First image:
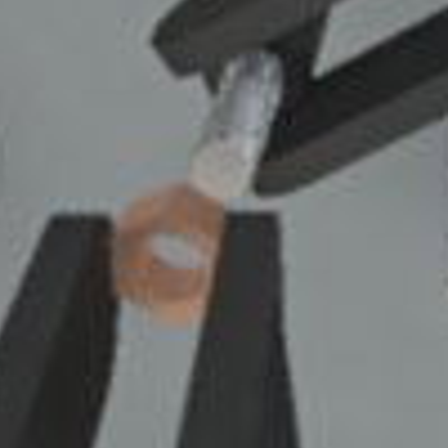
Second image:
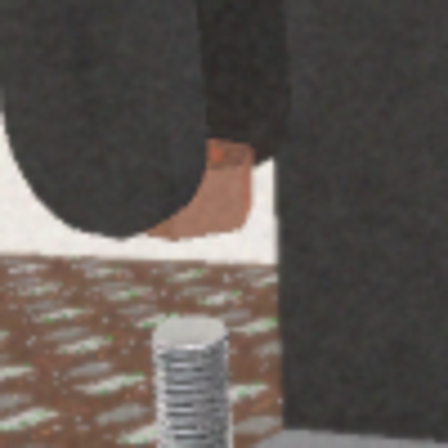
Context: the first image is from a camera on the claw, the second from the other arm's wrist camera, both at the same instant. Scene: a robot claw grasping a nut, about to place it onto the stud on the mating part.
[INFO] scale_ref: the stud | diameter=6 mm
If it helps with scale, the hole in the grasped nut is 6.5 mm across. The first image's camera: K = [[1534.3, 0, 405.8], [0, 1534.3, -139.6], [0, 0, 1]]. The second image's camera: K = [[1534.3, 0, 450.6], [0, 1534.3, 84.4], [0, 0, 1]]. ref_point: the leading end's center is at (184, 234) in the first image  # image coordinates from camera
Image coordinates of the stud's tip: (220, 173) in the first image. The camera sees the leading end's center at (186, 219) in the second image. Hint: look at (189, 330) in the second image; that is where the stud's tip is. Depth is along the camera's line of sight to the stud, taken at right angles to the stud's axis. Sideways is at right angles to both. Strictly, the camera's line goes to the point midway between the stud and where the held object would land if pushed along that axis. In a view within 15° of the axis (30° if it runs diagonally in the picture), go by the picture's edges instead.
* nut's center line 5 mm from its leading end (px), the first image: (169, 269)
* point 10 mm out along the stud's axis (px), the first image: (198, 234)
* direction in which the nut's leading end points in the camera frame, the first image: [0.11, -0.34, 0.93]
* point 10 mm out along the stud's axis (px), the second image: (183, 208)
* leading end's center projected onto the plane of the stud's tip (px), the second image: (191, 320)
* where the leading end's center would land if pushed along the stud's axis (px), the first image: (203, 183)

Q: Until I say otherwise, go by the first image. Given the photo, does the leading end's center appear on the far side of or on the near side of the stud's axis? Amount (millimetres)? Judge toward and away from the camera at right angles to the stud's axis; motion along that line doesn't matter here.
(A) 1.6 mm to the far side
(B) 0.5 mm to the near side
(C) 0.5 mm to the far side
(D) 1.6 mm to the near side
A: A

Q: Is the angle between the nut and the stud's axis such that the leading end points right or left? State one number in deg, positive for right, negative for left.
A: 2

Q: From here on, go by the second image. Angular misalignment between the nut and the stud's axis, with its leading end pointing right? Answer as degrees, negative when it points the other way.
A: -1

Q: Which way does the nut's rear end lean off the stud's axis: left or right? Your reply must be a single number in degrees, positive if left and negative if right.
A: -1
